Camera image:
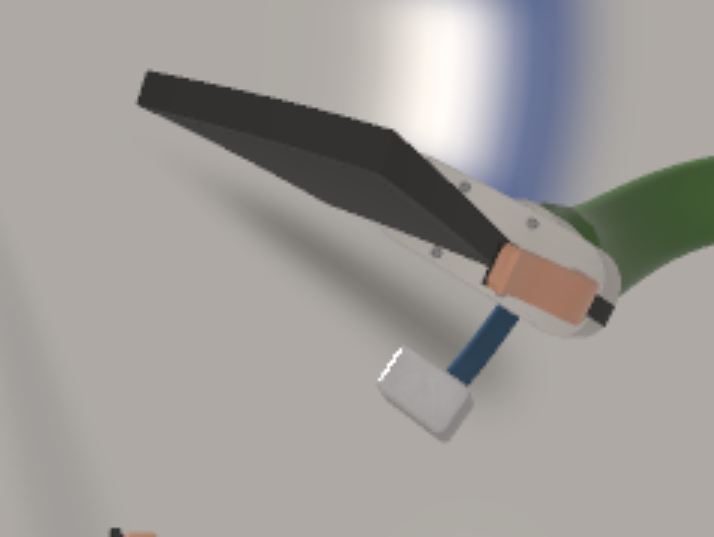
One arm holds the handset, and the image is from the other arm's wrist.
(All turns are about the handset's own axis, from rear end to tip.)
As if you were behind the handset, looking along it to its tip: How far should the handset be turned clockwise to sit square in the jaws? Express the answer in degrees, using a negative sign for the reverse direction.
-8

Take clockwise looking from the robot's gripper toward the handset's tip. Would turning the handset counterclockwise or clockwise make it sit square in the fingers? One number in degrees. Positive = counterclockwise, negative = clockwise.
8

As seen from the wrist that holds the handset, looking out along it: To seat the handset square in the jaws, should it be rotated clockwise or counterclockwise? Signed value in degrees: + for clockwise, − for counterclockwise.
-8
